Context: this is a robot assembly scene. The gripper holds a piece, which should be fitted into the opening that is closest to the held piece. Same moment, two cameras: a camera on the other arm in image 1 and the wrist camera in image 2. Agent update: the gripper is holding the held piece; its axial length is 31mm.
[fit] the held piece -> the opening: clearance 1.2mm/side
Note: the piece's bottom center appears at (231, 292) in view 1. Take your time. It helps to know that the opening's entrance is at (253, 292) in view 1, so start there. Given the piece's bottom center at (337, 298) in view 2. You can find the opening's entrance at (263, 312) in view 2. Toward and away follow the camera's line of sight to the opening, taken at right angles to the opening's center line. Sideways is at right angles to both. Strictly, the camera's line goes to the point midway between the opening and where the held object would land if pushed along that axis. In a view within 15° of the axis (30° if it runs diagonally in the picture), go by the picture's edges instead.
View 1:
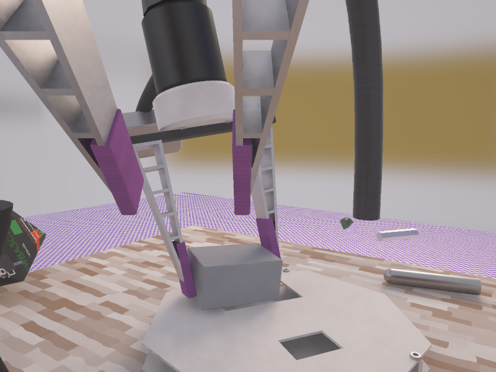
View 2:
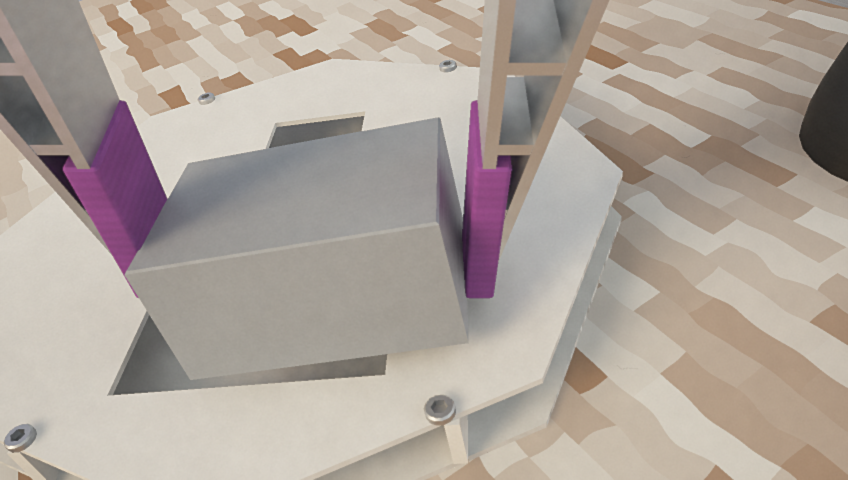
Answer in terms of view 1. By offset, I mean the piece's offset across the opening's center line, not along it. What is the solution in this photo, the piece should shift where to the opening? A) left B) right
B
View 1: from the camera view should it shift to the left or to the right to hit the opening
to the right
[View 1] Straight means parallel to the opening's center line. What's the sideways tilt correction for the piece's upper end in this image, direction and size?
Left, 4°
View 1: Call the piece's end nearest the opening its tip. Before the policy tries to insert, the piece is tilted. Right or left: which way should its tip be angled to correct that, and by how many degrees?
Right, 4 degrees
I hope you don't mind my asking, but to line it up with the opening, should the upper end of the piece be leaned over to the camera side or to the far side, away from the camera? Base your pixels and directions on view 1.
Far side
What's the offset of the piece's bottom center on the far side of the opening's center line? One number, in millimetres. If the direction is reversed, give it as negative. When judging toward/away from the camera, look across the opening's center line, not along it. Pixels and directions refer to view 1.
-7.3
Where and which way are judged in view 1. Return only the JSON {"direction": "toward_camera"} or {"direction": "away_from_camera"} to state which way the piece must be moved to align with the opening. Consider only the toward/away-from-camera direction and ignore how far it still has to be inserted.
{"direction": "away_from_camera"}
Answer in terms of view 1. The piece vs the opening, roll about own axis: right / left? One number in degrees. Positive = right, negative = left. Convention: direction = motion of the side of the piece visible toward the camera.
1
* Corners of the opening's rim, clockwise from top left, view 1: (207, 288), (276, 277), (303, 296), (225, 311)
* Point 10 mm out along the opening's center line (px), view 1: (254, 280)
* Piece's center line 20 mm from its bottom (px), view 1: (233, 267)
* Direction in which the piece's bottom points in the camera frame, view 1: [-0.08, 0.98, 0.15]
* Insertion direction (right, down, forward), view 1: [-0.01, 0.99, 0.12]
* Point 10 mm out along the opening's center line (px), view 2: (249, 282)
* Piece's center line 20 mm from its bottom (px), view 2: (310, 229)
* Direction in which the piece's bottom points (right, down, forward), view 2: [0.21, 0.78, 0.59]
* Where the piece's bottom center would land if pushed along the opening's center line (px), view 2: (340, 306)
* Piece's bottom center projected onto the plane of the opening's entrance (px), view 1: (230, 296)
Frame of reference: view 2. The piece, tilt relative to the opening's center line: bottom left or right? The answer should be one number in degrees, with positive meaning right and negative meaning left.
1
